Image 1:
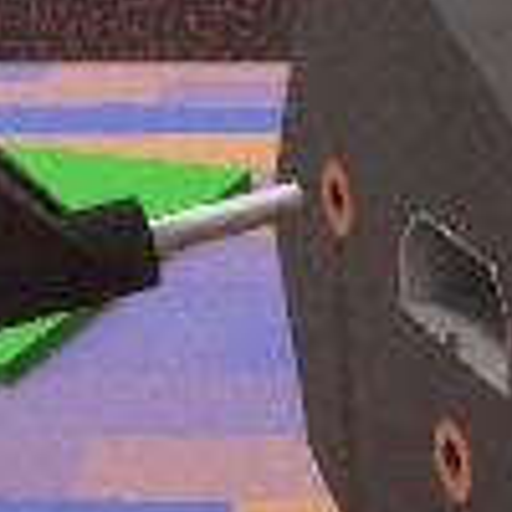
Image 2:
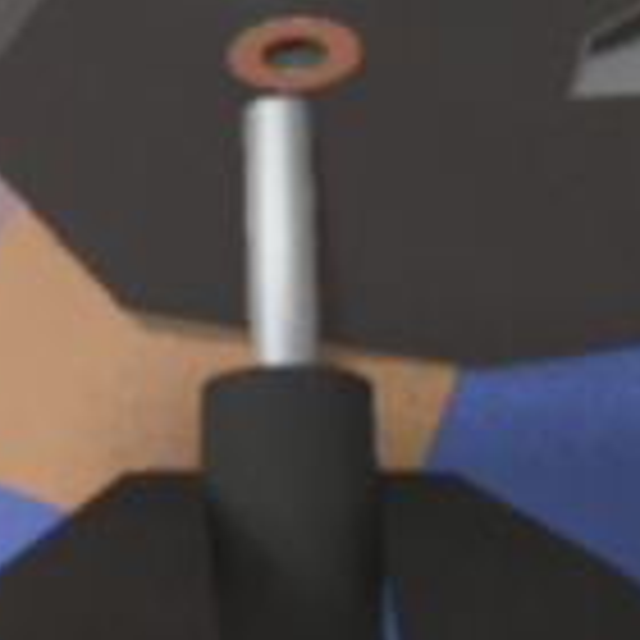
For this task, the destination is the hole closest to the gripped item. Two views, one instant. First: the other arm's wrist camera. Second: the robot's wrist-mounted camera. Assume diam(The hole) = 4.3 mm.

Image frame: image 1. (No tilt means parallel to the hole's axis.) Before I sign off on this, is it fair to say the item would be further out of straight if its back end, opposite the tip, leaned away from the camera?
Yes
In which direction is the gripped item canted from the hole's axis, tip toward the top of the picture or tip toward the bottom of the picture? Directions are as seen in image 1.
Up
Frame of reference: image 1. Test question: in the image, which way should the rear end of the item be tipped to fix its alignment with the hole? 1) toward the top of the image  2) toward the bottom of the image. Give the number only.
1
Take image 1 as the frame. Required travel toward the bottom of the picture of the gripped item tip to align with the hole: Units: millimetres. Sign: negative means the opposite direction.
1
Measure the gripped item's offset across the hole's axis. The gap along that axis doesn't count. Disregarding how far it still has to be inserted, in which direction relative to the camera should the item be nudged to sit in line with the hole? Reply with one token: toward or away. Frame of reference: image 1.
toward
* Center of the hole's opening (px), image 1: [336, 198]
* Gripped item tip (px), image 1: [301, 199]
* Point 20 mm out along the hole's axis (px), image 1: [162, 224]
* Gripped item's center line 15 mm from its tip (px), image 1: [172, 234]
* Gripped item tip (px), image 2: [276, 103]
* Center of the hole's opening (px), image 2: [294, 54]
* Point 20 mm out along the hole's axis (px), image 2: [318, 349]
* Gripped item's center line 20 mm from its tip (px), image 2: [287, 423]
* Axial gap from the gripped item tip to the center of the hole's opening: 4 mm
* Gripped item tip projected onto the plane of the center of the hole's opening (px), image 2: [273, 53]
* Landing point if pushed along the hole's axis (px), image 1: [332, 194]
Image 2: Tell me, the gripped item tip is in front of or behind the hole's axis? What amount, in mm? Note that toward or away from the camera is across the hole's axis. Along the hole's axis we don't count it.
0 mm
